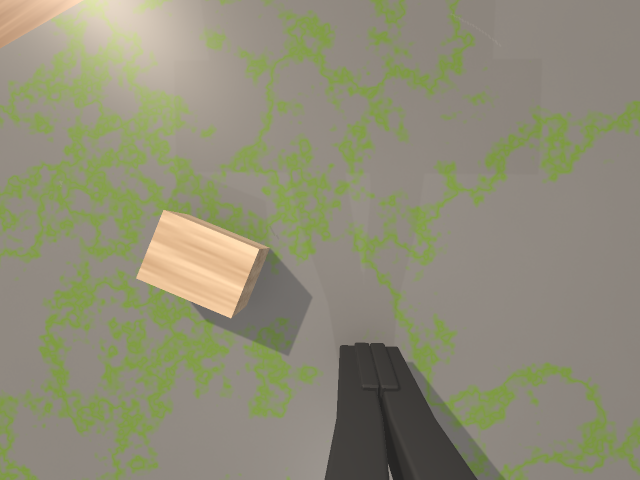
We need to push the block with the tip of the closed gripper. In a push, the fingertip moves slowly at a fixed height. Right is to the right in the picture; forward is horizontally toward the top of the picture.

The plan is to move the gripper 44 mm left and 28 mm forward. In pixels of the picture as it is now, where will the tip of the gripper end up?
(242, 281)

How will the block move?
It slides along with almost no turn.

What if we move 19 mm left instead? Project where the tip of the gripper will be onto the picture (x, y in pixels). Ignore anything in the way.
(313, 362)
